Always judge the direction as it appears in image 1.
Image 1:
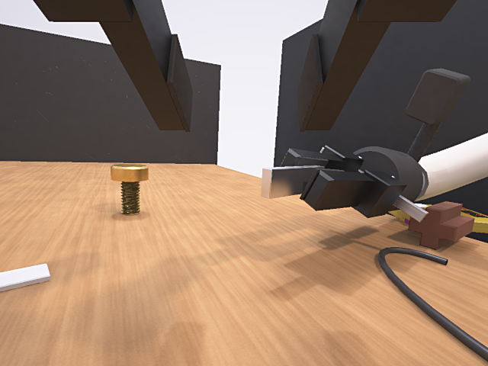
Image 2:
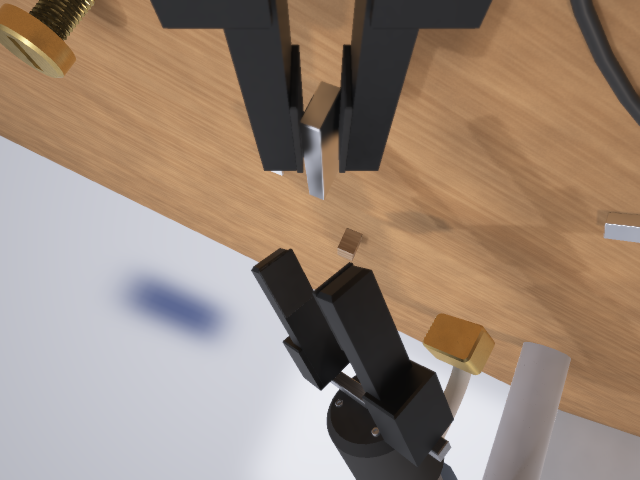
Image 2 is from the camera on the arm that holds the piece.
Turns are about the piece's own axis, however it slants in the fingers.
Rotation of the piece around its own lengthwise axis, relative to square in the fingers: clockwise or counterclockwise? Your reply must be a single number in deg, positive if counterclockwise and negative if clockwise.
24.4

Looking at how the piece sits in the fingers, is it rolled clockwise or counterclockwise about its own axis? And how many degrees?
counterclockwise, 24.4 degrees
